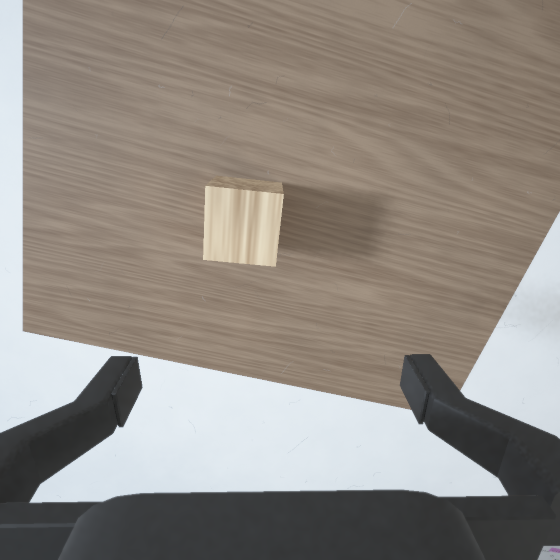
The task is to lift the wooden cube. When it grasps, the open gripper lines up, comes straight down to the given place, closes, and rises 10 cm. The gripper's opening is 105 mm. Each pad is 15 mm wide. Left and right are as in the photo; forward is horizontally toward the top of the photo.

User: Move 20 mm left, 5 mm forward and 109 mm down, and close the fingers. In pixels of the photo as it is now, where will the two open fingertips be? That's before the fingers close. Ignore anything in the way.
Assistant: (162, 264) and (319, 264)

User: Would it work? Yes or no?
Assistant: No
